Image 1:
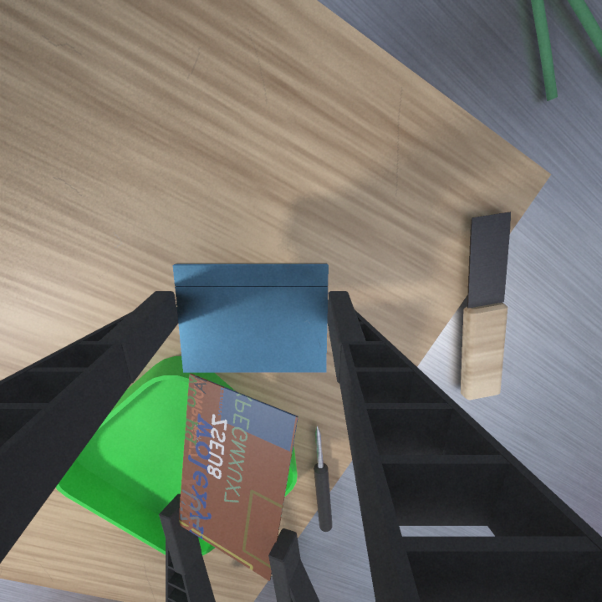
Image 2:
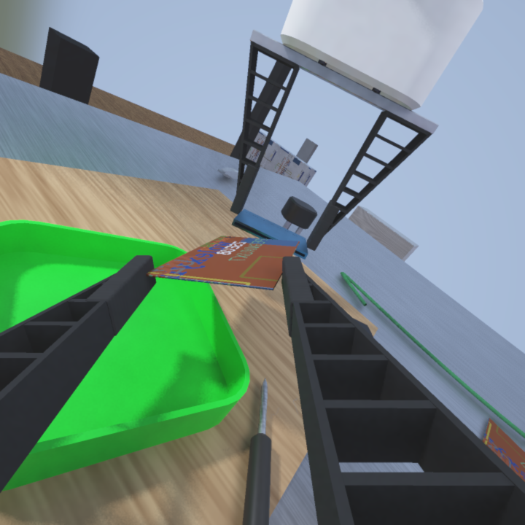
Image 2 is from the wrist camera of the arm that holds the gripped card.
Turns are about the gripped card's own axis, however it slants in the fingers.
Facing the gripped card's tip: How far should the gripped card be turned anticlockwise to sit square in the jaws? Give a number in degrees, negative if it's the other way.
-1
